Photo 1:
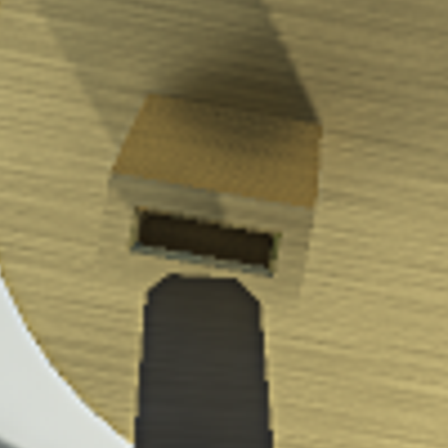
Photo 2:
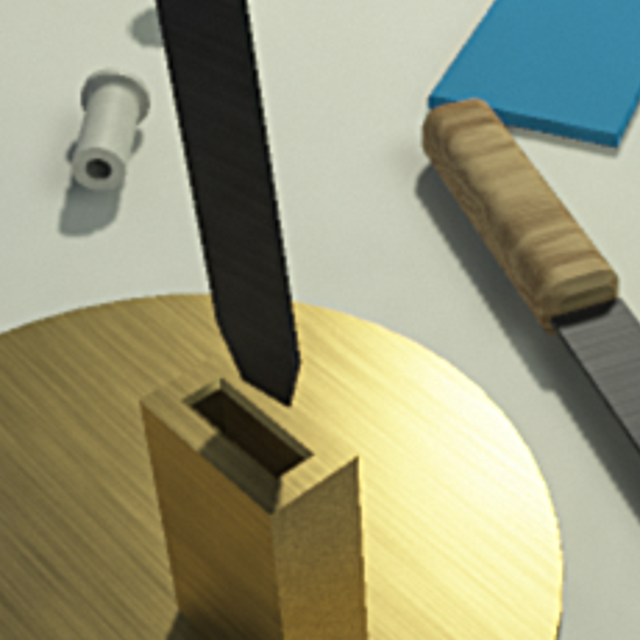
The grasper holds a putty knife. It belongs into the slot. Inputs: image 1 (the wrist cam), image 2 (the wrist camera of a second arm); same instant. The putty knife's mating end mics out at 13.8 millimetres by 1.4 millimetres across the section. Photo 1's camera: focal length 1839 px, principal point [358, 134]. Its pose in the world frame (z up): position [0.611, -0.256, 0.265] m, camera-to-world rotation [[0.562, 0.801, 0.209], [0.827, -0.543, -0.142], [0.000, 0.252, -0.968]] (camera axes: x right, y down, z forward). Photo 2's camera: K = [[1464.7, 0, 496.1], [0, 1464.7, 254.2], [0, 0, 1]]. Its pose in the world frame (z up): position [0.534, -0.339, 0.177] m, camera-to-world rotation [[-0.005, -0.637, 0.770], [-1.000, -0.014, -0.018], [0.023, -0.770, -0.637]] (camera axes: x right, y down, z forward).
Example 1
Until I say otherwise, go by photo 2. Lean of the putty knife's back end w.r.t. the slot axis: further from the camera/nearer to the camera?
Further
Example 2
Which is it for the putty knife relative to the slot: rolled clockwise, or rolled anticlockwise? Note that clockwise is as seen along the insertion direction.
Anticlockwise
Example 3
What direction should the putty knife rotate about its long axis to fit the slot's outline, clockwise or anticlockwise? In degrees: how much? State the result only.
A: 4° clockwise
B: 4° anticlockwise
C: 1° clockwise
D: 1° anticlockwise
A
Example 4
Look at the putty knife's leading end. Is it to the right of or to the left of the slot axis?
Right
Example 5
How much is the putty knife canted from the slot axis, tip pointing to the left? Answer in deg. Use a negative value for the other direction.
-3
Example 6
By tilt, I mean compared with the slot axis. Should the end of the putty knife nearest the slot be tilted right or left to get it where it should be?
left
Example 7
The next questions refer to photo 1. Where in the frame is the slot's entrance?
[204, 241]
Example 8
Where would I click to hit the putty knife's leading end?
[202, 278]
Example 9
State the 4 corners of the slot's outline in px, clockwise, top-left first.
[140, 212], [274, 236], [267, 270], [134, 246]
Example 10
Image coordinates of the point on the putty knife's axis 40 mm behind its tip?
[203, 412]
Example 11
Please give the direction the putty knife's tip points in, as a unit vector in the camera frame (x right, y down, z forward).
[-0.08, -0.27, 0.96]
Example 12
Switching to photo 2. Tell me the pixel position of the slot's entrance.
[246, 427]
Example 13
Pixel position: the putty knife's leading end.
[266, 392]
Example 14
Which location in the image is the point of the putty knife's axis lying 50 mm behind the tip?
[204, 27]
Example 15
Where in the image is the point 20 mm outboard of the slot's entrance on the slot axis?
[231, 304]
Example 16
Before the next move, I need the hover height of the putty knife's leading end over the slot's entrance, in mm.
2.7 mm
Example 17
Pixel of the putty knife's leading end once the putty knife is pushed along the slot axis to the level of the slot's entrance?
[268, 408]
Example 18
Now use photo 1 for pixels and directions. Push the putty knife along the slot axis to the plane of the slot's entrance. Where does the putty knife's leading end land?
[204, 271]
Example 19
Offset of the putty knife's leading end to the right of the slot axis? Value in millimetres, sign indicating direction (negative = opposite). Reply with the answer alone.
+0.9
